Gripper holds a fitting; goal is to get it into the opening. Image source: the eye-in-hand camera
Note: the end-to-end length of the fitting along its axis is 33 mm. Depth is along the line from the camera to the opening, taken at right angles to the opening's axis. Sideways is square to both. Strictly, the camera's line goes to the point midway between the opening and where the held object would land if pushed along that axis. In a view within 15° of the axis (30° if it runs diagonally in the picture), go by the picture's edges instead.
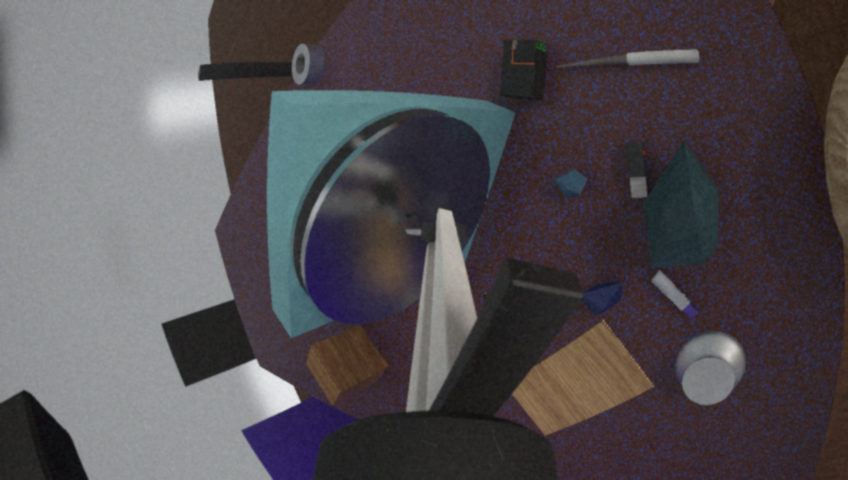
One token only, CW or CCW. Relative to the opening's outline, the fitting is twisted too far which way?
CW
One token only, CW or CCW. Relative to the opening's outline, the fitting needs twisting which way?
CCW
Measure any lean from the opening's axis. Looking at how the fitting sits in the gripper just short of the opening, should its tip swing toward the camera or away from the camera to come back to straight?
Its tip should swing 18° toward the camera.
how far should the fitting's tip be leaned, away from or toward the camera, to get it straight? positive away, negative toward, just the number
-18°
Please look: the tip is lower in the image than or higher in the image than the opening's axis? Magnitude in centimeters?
Lower, 0.77 cm
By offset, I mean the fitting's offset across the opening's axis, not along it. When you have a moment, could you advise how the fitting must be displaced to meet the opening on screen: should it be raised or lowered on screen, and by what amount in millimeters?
Raised, 7.7 mm
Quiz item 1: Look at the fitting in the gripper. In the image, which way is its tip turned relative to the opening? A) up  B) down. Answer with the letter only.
B
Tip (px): (411, 232)
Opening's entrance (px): (412, 215)
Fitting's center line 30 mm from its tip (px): (455, 233)
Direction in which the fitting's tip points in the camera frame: [-0.73, -0.02, 0.68]
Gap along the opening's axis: 0.54 cm
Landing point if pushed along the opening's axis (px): (405, 227)
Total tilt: 30°
